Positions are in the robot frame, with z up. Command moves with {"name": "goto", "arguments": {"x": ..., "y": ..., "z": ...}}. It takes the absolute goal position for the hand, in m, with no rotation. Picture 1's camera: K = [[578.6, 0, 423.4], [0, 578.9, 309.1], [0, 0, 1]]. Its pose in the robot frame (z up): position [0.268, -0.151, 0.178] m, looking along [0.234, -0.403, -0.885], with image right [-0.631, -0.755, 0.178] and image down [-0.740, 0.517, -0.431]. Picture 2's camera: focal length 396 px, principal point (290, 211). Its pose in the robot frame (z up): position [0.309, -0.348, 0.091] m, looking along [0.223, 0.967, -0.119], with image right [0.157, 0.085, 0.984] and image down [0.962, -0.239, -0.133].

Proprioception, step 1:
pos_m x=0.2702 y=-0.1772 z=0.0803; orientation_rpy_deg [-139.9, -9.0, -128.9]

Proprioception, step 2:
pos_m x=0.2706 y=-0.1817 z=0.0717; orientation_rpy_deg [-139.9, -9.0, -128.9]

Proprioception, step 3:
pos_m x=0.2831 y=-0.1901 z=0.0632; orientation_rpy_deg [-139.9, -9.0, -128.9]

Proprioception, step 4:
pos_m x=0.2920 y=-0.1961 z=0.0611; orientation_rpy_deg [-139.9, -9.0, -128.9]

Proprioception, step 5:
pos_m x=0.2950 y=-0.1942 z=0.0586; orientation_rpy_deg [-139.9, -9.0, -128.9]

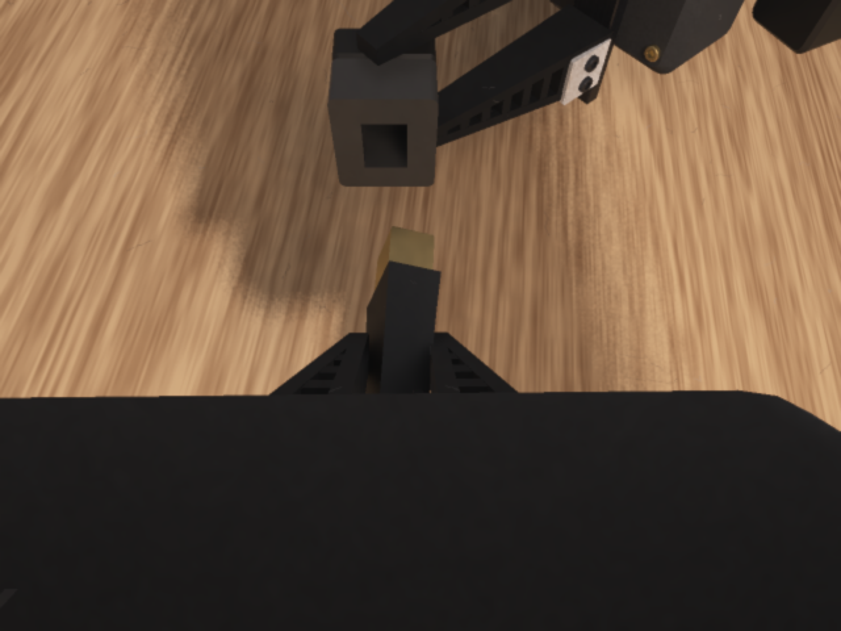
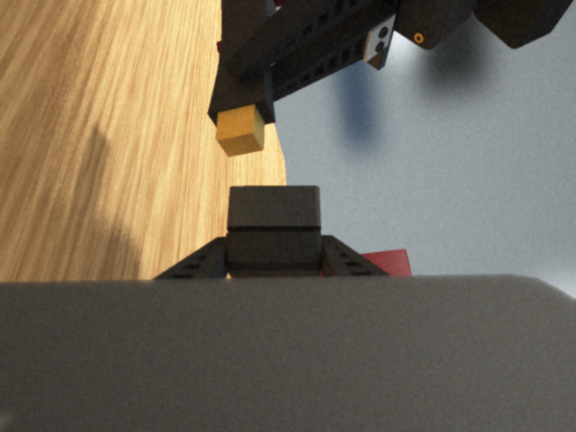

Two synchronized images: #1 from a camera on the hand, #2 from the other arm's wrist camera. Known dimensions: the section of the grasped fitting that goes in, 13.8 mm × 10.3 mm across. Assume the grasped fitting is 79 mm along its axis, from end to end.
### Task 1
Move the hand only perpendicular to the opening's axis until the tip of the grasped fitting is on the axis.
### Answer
{"name": "goto", "arguments": {"x": 0.2998, "y": -0.1896, "z": 0.0701}}
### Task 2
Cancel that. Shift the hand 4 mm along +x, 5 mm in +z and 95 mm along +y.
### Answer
{"name": "goto", "arguments": {"x": 0.2990, "y": -0.0992, "z": 0.0636}}
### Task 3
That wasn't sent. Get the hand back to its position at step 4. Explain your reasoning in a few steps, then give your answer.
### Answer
Now at x=0.2950 y=-0.1942 z=0.0586
Move by x=-0.0030 y=-0.0019 z=0.0025
x: 0.2950 - 0.0030 = 0.2920
y: -0.1942 - 0.0019 = -0.1961
z: 0.0586 + 0.0025 = 0.0611
Final answer: {"name": "goto", "arguments": {"x": 0.2920, "y": -0.1961, "z": 0.0611}}
